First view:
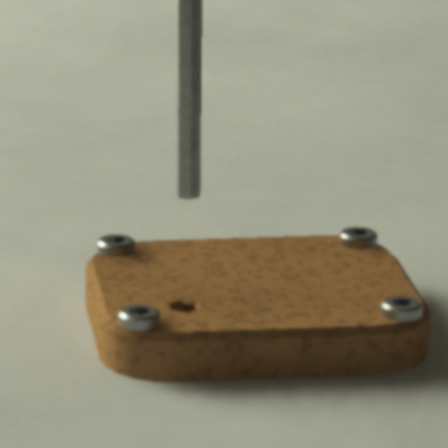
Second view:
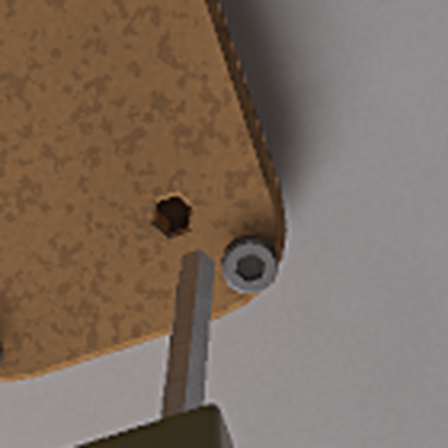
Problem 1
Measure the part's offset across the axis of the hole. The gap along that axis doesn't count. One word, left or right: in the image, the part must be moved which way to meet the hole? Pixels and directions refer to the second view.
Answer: left
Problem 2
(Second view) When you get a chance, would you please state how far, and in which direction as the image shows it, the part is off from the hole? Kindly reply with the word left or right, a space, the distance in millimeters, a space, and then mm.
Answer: right 2.2 mm
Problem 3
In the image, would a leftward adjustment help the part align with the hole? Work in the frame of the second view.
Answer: Yes
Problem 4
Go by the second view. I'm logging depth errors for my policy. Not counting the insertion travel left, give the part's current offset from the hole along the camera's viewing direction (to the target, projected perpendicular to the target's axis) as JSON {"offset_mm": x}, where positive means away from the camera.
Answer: {"offset_mm": -0.6}
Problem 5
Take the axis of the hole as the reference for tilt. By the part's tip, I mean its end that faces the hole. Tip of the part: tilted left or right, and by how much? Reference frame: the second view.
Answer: Right by 3°
